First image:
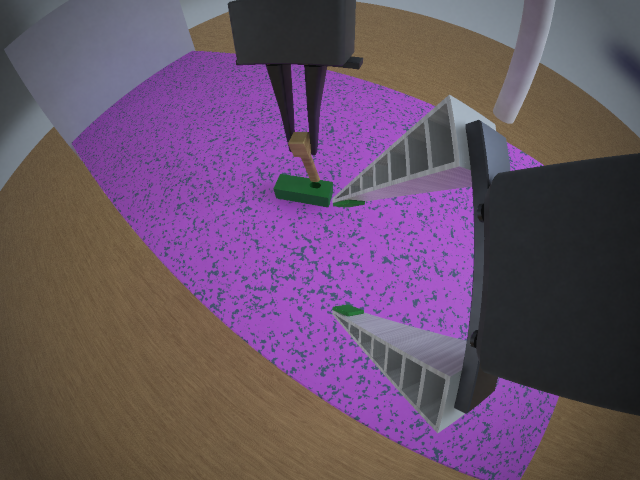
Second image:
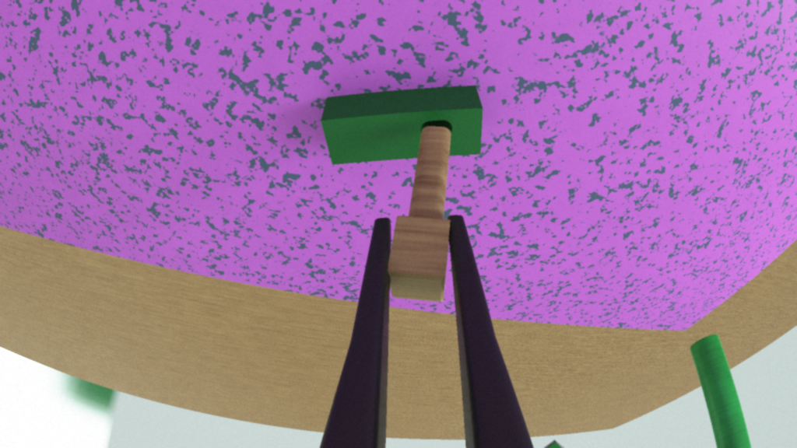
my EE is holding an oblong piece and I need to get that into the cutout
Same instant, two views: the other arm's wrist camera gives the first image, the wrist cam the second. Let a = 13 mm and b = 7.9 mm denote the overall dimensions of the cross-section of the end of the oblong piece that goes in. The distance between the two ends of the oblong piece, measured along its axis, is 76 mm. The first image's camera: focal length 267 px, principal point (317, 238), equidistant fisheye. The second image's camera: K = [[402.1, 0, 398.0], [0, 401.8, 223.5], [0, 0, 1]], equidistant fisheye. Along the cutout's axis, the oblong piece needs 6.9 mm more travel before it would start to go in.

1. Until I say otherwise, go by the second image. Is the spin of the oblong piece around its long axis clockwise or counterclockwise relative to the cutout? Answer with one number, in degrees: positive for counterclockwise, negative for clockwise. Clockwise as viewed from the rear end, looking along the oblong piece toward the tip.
-1.7

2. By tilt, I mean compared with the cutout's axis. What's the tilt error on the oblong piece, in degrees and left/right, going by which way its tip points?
9.2° right

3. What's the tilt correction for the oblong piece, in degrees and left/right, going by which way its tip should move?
9.2° left

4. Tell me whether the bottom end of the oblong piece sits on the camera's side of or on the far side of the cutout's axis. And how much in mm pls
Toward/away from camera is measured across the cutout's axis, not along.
3.3 mm to the camera's side

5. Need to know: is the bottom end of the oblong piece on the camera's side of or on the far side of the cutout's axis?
camera's side

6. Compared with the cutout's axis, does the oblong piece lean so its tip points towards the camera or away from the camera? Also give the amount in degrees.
5.0 degrees towards

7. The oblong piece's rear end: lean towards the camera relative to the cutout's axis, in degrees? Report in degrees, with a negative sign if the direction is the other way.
-5.0
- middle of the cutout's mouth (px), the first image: (315, 185)
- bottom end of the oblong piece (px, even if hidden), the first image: (315, 179)
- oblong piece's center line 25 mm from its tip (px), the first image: (310, 167)
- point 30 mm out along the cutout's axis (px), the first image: (313, 169)
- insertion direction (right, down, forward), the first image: [0.06, 0.48, 0.88]
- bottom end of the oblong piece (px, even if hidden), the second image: (436, 132)
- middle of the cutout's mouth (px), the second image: (436, 129)
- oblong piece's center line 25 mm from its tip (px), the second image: (431, 173)
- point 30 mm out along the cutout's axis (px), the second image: (441, 172)
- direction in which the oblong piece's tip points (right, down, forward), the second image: [0.14, -0.81, 0.56]
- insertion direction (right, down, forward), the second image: [0.00, -0.75, 0.66]
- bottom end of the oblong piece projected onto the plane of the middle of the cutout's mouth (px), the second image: (435, 123)
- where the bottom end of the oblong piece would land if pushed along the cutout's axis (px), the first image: (315, 183)

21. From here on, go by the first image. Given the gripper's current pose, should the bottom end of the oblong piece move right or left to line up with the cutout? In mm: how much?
0.7 mm left
